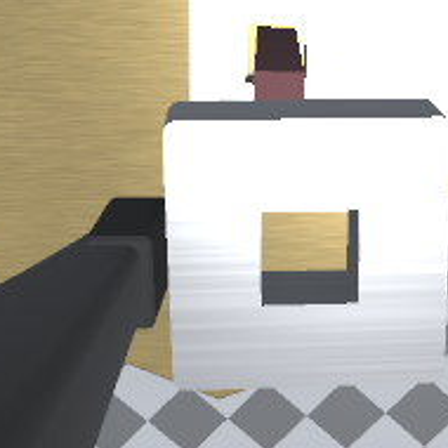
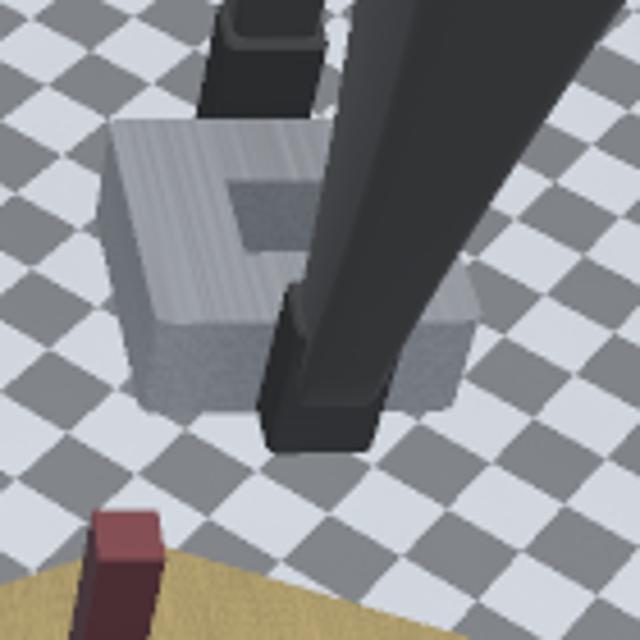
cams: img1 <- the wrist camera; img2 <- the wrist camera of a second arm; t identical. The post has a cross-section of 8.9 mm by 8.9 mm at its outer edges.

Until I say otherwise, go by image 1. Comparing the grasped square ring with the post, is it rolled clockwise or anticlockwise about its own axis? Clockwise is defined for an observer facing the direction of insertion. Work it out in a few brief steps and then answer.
Across its leading end, its midline runs from (171, 231) to (430, 225)
Matched to the post, that would run from (171, 226) to (430, 229)
So it's rolled about 2° anticlockwise
Answer: anticlockwise

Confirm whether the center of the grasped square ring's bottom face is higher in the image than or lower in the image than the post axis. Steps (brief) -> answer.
Leading end at (302, 228), post at (278, 97)
Gap along the axis ≈ 36.5 mm
Pushed straight on, it lands at (296, 167)
Its miss has a component of 70.8 px toward the bottom of the picture
Scale that way ≈ 5.58 px/mm
Offset = 70.8 / 5.58 = 12.7 mm
Answer: lower

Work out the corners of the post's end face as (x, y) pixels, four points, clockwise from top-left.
(253, 70), (305, 72), (303, 122), (253, 121)

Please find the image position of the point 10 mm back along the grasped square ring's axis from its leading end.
(307, 249)

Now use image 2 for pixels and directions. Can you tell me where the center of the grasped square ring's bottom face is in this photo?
(269, 308)

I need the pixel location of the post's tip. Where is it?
(128, 534)

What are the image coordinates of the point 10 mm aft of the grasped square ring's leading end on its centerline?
(284, 242)

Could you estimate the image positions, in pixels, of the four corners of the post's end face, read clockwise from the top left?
(91, 509), (158, 509), (166, 559), (99, 559)

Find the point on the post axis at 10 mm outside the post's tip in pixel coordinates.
(139, 480)

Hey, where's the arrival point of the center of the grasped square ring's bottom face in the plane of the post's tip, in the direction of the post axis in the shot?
(219, 515)
